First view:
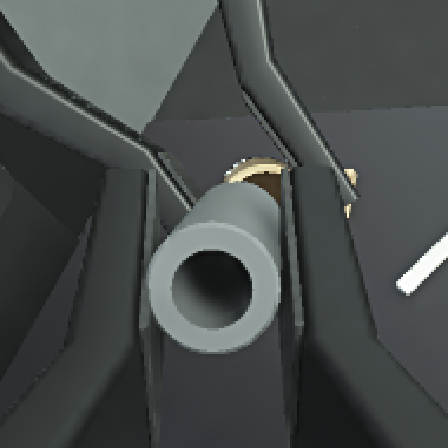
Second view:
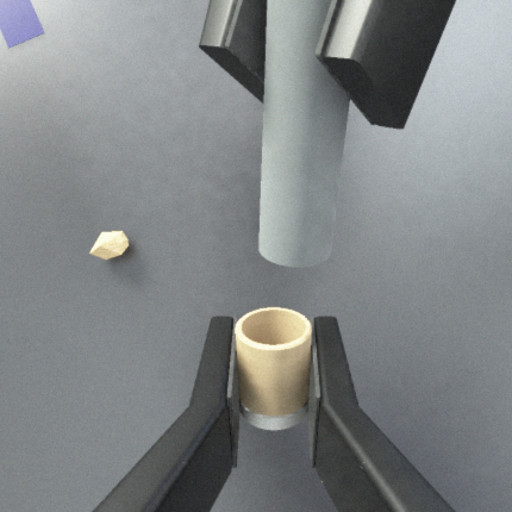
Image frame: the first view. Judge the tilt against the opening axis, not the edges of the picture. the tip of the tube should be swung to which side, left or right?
left
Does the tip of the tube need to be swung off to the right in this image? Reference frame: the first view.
No.
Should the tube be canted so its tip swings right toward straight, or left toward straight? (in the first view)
Left
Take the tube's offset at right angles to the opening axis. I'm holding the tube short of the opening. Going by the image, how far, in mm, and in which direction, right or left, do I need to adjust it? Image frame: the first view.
5.3 mm, right
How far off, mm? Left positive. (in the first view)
5.3 mm
